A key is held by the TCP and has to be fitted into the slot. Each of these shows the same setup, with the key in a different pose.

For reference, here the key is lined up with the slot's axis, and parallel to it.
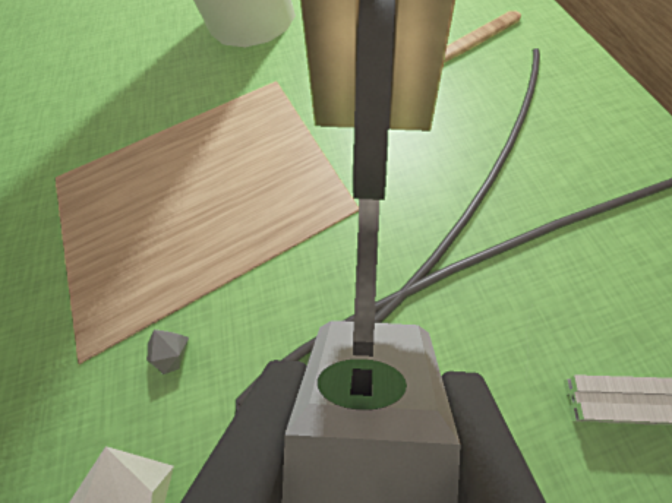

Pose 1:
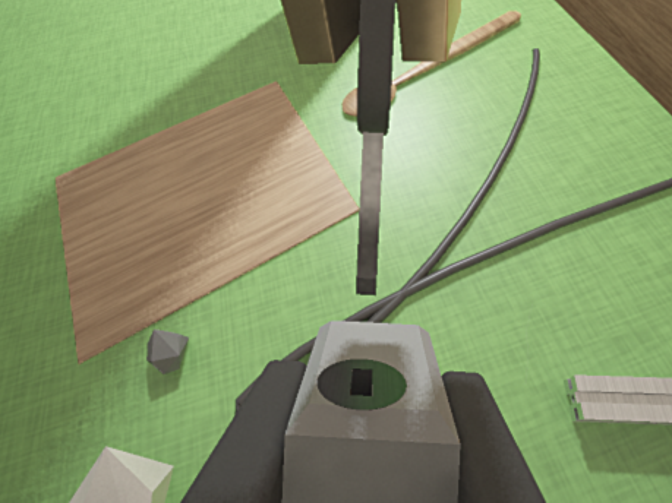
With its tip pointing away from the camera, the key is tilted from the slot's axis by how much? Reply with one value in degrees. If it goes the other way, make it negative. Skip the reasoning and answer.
0

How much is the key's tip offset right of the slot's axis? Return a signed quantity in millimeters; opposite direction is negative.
0.1

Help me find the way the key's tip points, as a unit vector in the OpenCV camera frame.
[-0.05, 1.00, 0.01]

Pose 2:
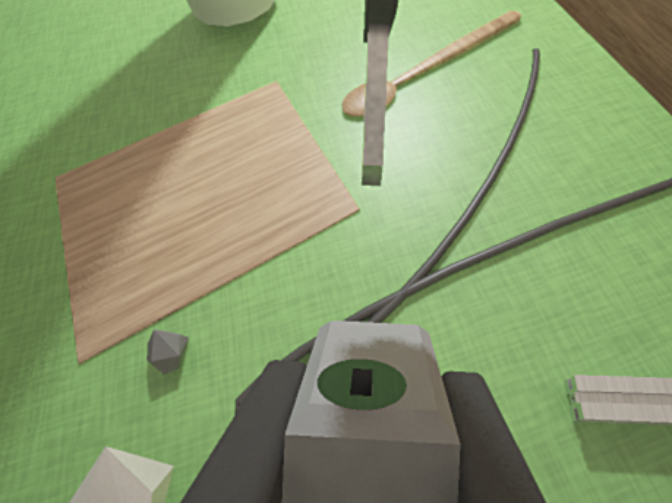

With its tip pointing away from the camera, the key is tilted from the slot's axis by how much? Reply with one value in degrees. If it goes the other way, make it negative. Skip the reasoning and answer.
0

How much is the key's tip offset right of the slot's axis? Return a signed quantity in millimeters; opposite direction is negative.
0.0

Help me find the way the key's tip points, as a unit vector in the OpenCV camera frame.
[-0.04, 1.00, 0.01]

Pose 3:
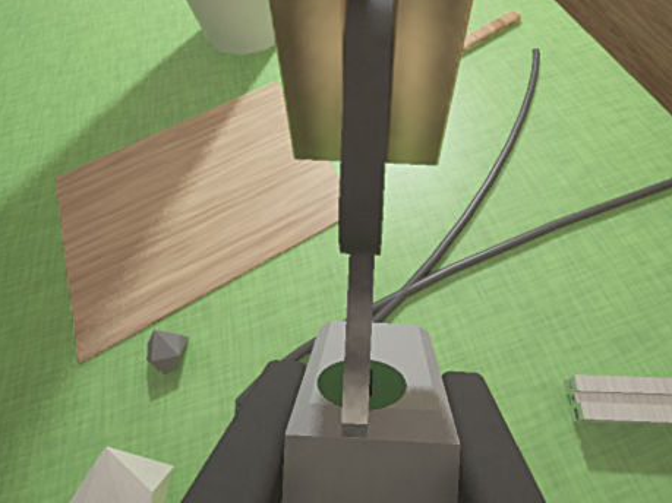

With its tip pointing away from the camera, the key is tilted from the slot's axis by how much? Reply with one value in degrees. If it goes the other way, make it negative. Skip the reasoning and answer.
0

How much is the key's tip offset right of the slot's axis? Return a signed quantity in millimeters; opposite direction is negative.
-0.6

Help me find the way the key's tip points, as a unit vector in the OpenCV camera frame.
[-0.04, 1.00, 0.01]

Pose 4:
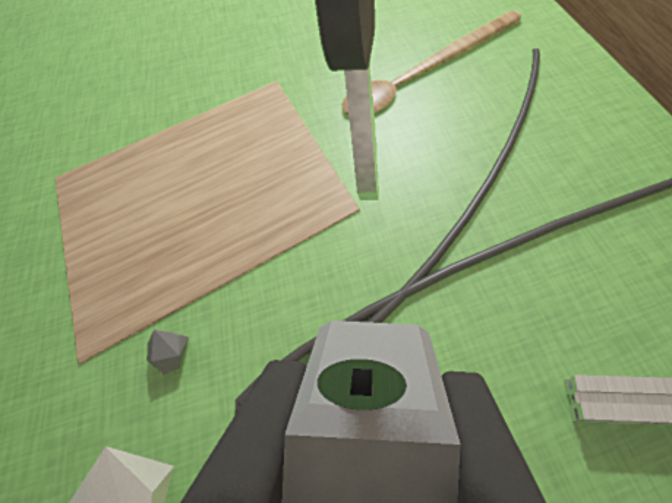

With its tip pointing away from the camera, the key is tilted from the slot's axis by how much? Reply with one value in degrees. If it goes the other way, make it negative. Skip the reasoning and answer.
30

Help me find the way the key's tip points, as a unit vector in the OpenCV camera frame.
[0.07, 0.86, 0.50]

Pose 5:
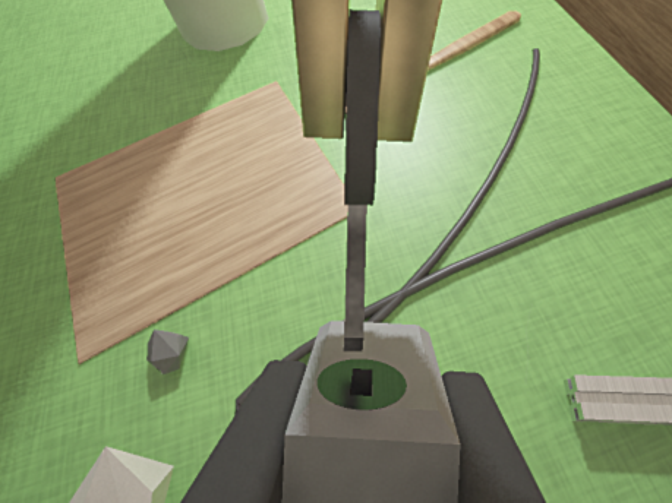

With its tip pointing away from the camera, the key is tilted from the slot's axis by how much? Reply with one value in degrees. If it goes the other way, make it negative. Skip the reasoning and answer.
0

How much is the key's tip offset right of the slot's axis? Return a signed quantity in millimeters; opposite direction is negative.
-1.5

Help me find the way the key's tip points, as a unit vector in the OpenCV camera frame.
[-0.03, 1.00, 0.00]

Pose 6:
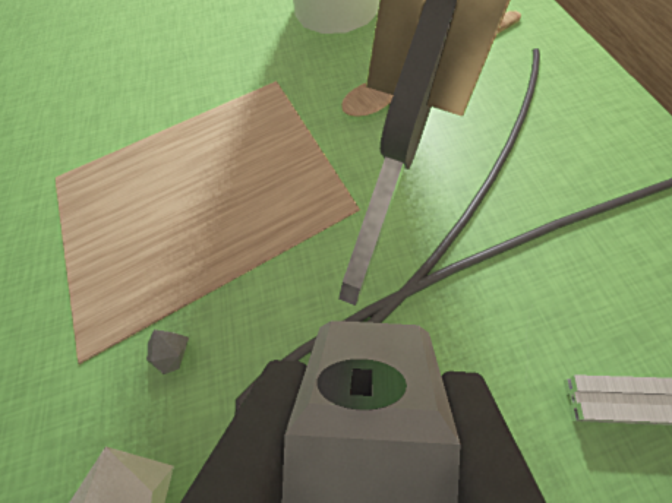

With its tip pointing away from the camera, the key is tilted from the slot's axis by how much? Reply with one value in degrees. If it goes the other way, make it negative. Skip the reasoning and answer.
-6

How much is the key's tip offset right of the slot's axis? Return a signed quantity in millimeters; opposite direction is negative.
-2.5

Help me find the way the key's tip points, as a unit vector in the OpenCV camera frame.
[-0.33, 0.94, -0.09]
